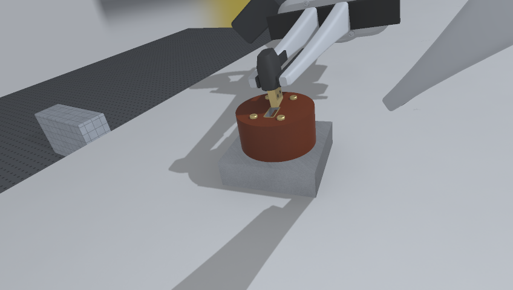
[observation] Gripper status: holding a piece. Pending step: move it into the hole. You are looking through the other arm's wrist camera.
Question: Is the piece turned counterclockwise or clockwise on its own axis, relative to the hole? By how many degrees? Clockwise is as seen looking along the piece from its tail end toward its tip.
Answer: Counterclockwise, 3°

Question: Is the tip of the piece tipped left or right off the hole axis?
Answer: Right

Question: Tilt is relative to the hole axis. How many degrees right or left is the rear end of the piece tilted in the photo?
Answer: 6° left.

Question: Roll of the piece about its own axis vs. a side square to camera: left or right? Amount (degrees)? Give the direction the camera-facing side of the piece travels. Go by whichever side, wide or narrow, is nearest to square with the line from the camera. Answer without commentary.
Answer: Left, 20°

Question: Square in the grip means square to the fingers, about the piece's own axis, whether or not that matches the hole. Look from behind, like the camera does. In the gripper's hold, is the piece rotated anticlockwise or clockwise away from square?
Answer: It's rotated anticlockwise by 9 degrees.

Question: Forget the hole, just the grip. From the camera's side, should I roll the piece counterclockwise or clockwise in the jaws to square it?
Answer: clockwise

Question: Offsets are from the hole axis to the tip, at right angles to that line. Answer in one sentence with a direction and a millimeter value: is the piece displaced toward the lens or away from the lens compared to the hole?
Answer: It is displaced 8.1 mm away from the lens.

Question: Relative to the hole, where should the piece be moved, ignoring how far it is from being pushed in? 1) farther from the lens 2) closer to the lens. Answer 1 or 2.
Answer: 2

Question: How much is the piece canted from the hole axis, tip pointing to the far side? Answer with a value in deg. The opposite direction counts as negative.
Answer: +1

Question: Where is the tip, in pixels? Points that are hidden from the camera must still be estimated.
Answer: (277, 102)

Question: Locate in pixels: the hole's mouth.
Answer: (272, 111)

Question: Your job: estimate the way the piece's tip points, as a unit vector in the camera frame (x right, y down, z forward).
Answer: [0.25, 0.83, 0.50]

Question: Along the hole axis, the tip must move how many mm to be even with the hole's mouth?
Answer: 1.5 mm

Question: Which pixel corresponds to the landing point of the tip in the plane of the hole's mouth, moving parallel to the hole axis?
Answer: (277, 105)

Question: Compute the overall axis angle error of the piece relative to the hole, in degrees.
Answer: 7°
